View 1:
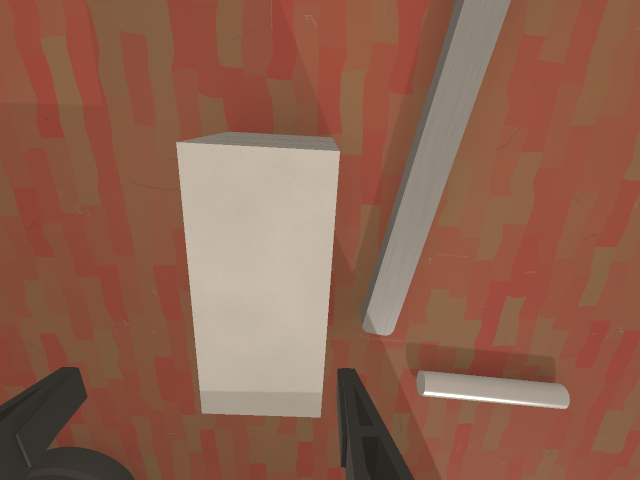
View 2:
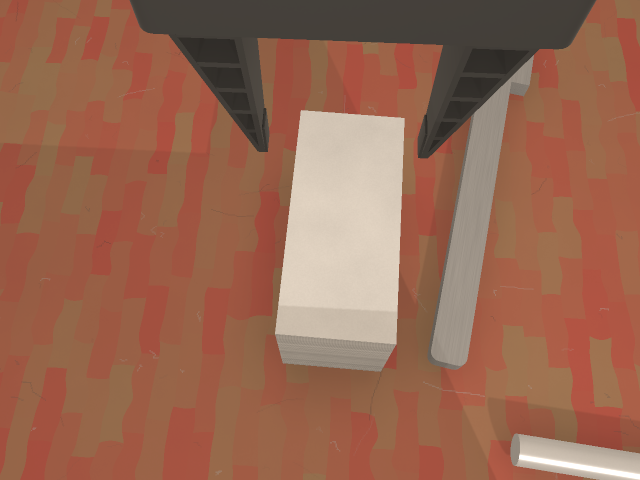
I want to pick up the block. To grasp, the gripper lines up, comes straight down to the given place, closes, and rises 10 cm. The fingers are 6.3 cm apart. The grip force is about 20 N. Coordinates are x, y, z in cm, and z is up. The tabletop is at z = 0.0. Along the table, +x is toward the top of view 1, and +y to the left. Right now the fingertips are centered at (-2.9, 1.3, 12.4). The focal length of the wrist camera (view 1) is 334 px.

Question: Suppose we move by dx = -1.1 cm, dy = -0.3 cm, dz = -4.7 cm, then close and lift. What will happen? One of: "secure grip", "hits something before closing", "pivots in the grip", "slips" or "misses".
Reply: misses

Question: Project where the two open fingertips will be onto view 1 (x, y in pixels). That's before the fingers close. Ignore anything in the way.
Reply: (176, 313) and (337, 314)

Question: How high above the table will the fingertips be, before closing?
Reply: 7.8 cm
